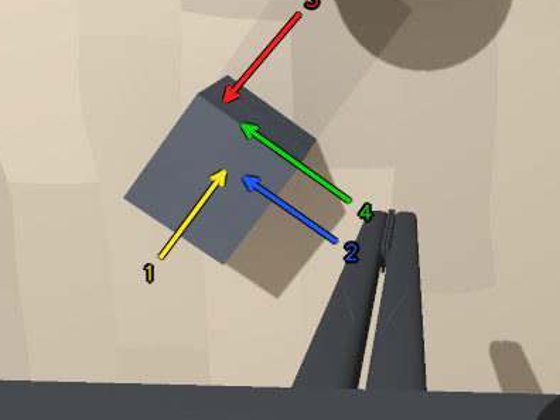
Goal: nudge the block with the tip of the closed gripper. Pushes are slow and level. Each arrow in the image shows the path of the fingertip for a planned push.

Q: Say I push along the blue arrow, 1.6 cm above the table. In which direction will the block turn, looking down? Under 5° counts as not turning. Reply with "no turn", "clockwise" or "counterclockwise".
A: no turn
